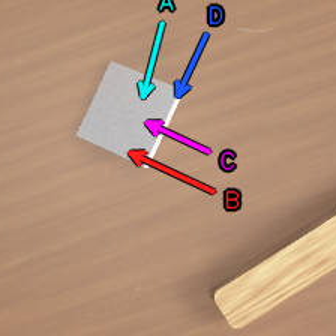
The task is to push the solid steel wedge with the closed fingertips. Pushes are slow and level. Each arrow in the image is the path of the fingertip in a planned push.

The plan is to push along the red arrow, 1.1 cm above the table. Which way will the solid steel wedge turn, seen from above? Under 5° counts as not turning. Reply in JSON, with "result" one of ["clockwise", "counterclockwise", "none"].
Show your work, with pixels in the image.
The push goes from (213, 191) to (131, 153).
In the image, it goes mostly left.
The center of mass is at (137, 117).
The push's line passes below the center of mass.
Pushing left, below the center of mass, turns it clockwise.
Answer: {"result": "clockwise"}
